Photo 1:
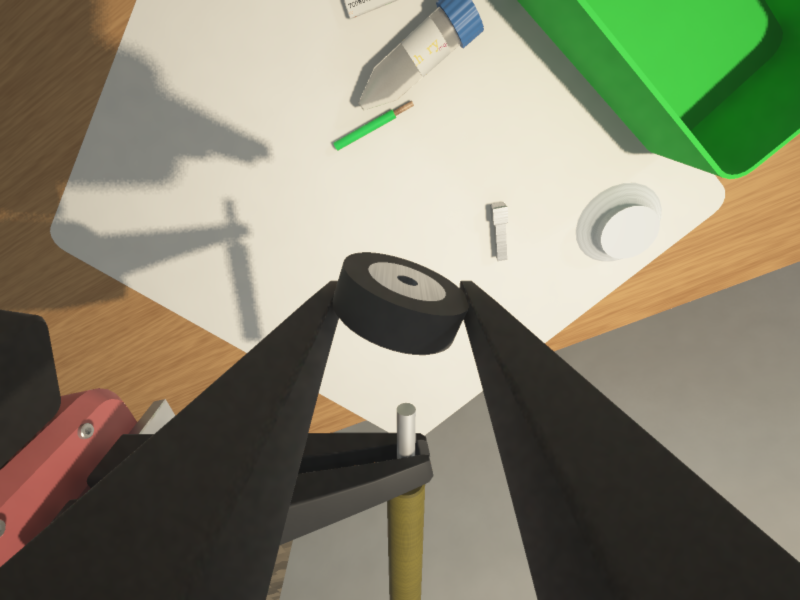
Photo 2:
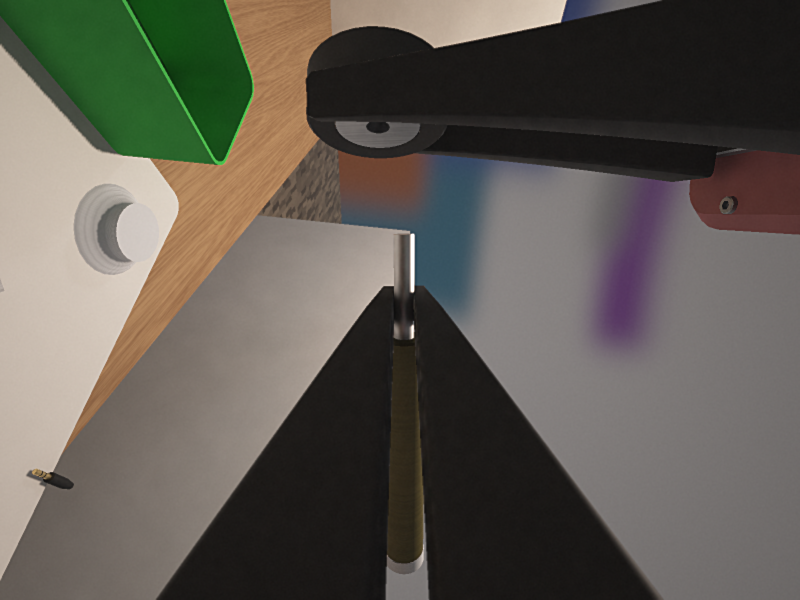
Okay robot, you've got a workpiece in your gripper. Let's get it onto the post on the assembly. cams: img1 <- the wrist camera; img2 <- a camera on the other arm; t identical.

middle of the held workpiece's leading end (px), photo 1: (393, 318)
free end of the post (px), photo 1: (406, 409)
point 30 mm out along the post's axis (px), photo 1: (406, 315)
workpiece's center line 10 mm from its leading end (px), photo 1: (405, 286)
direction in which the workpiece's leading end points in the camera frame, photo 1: [-0.32, 0.86, 0.39]
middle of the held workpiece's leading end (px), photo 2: (377, 127)
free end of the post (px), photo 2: (403, 234)
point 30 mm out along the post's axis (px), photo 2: (403, 111)
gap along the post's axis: 25.8 mm
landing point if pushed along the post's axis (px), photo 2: (379, 234)
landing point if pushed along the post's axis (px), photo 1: (394, 395)
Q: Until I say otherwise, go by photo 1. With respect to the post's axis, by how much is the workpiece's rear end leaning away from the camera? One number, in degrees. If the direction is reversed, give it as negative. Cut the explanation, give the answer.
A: 1.2
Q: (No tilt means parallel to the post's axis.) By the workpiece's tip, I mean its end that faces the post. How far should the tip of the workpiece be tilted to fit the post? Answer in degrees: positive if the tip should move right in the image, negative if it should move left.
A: +18.9°
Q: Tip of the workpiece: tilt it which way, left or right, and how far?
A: 18.9° to the right
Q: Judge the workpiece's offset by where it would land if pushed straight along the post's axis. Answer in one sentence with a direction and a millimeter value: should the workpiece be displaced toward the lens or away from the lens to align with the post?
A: It should be displaced 6.1 mm toward the lens.
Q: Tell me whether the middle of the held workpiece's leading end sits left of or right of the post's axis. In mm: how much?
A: left, 3.4 mm
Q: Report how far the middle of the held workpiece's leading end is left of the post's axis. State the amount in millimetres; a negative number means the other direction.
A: 3.4
